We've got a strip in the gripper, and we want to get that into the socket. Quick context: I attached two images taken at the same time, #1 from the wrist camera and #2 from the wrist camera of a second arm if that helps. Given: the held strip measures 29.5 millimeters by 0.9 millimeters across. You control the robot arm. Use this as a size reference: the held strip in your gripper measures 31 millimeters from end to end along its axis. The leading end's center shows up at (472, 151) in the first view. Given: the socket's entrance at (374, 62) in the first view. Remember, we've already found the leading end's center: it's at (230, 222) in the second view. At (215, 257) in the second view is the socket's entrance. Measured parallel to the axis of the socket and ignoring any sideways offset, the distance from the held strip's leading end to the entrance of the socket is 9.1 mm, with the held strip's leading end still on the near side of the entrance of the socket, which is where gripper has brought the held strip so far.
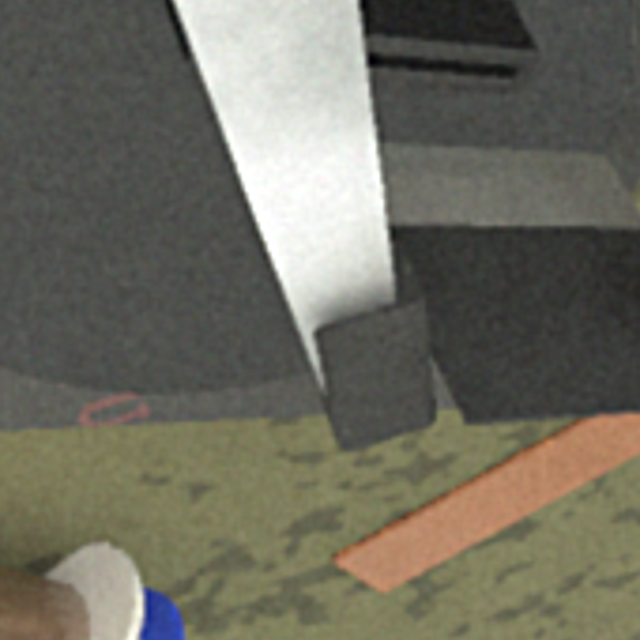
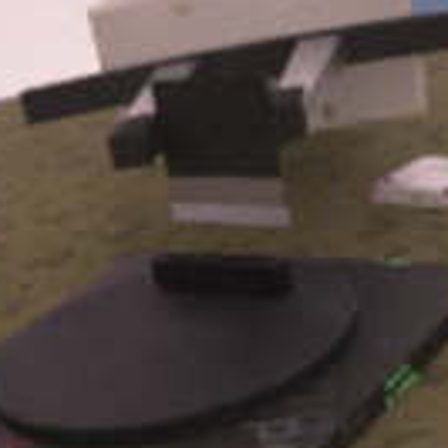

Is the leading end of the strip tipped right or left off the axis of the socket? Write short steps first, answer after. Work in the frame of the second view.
Leading end at (230, 222)
30 mm back along its center line: (206, 83)
If it were straight, that would be at (197, 86)
The difference has a component of 8.8 px right
At about 4.99 px/mm, that's 8.8 / 4.99 = 1.8 mm
Its tail end leans asin(1.8 / 30) = 3° that way, so its leading end points left
Answer: left
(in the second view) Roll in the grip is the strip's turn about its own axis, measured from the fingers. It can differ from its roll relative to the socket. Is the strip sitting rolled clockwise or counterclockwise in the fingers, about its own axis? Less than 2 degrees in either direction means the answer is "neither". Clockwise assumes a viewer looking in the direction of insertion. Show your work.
Across its leading end, its midline runs from (177, 219) to (287, 225)
Square in the fingers, that would run from (163, 229) to (298, 215)
So it's rolled about 27° clockwise
Answer: clockwise
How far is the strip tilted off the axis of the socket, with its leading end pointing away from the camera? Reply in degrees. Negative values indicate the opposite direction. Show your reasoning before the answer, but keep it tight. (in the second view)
If it were straight, the strip would be seen about 73° from end-on
It's seen about 74° from end-on
Its tail end leans 74 - 73 = 1° away from the camera, so its leading end points towards the camera
Answer: -1
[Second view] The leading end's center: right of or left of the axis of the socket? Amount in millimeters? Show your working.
Leading end at (230, 222), socket at (215, 257)
Gap along the axis ≈ 9.1 mm
Pushed straight in, it lands at (239, 261)
Its miss has a component of 22.1 px right
Scale that way ≈ 4.65 px/mm
Offset = 22.1 / 4.65 = 4.8 mm
Answer: 4.8 mm right
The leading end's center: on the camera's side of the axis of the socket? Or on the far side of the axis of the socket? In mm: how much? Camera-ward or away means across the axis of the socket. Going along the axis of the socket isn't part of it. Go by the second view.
6.1 mm to the camera's side
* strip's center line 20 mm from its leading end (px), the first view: (563, 310)
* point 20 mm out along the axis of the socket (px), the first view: (446, 224)
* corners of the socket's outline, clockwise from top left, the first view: (218, 41), (518, 68), (511, 81), (213, 56)
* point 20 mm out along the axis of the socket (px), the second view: (195, 171)
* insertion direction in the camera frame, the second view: [0.23, 0.84, 0.49]
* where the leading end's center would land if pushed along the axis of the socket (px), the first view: (439, 83)
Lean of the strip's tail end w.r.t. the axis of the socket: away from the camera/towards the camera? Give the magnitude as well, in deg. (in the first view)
1 degree towards
